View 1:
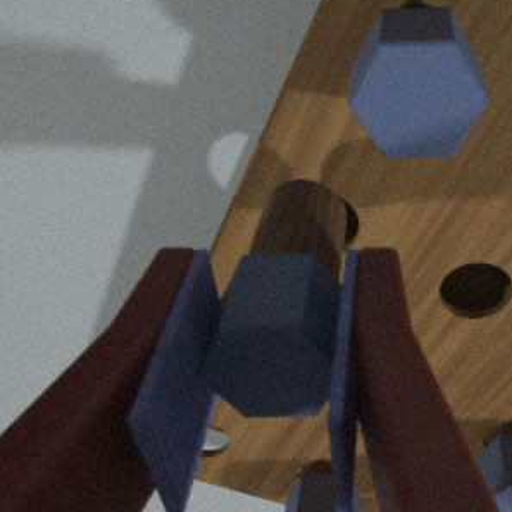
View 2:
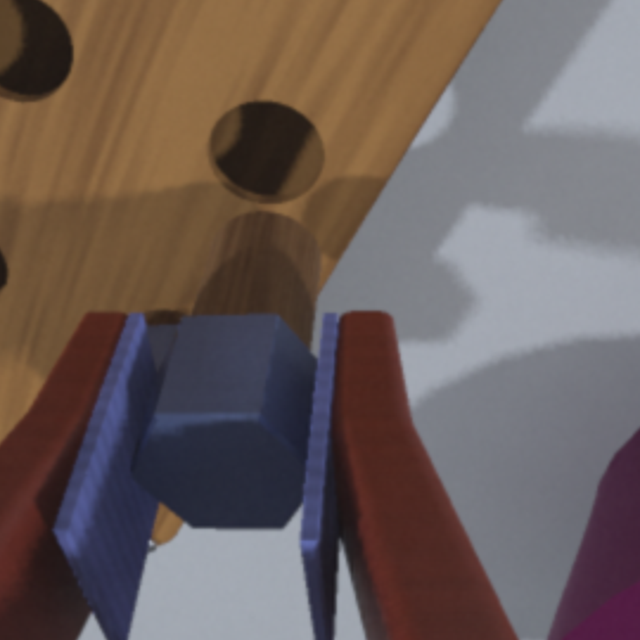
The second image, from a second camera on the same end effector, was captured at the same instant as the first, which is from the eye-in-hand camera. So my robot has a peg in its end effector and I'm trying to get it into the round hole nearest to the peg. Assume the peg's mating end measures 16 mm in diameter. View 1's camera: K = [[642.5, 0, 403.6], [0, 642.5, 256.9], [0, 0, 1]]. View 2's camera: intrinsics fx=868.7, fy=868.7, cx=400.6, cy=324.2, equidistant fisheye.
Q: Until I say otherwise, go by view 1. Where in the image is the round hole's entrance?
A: [319, 225]

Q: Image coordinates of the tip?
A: [305, 215]

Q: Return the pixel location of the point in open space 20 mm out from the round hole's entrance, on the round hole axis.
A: [308, 284]

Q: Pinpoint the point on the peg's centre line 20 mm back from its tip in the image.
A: [291, 282]

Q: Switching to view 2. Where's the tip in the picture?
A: [266, 258]

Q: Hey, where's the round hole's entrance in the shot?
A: [265, 154]

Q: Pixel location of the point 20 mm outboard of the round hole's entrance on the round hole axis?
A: [245, 228]

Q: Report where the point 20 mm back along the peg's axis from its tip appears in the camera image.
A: [246, 351]

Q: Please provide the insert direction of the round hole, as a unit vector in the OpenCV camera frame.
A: [0.00, -0.64, 0.77]

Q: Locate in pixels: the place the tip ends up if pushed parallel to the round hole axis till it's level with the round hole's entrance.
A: [275, 214]

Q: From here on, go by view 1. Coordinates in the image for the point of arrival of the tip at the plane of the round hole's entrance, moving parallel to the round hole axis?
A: [312, 183]

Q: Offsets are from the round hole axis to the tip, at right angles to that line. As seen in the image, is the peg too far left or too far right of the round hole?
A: Too far left

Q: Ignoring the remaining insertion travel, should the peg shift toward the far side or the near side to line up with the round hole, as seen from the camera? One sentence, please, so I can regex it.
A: It should shift toward the far side.

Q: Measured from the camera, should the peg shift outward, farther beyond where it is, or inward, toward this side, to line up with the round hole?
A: Outward
